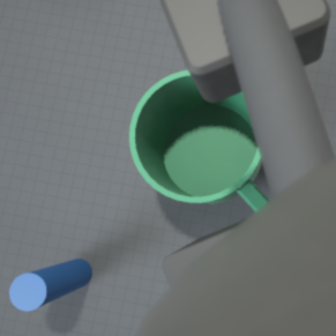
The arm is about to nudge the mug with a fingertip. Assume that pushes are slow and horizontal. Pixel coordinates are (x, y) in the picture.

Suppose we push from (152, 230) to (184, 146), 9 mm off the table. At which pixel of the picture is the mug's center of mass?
(211, 151)

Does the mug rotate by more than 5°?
Yes.
